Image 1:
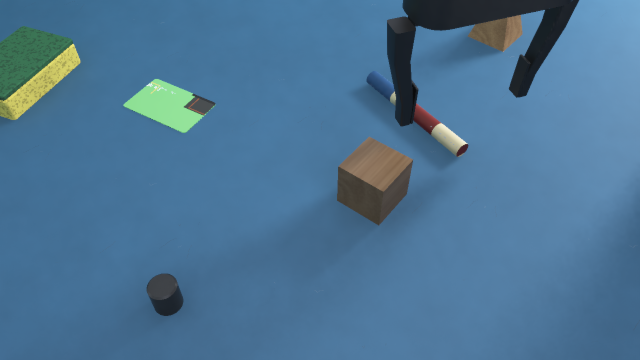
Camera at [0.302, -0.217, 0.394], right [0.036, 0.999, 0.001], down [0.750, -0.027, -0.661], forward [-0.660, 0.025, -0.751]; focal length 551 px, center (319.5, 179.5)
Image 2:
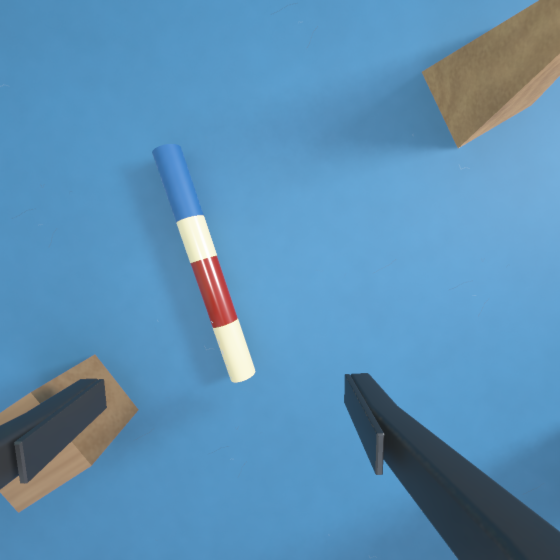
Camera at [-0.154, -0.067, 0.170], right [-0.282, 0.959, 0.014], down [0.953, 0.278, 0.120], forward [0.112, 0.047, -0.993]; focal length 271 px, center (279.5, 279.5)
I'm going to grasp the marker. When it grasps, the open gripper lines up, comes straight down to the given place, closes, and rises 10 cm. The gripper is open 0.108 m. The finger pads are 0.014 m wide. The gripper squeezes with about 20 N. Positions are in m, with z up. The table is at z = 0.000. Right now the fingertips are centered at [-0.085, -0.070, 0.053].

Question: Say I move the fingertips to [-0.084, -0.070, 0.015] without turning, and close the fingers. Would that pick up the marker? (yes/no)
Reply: no

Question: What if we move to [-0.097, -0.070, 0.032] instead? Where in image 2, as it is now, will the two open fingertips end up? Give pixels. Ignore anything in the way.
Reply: [136, 350] and [340, 346]

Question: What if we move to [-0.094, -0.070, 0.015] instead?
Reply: [150, 343] and [332, 340]

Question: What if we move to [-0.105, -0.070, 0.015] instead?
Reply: [154, 326] and [338, 323]

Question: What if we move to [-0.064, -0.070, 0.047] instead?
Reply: [105, 426] and [327, 421]

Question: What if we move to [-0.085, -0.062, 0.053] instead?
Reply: [124, 397] and [361, 393]

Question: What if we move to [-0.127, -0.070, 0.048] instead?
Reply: [133, 302] and [369, 298]

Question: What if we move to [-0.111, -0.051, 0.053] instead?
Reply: [161, 350] and [402, 345]

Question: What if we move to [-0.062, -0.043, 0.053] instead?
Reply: [153, 453] and [383, 448]
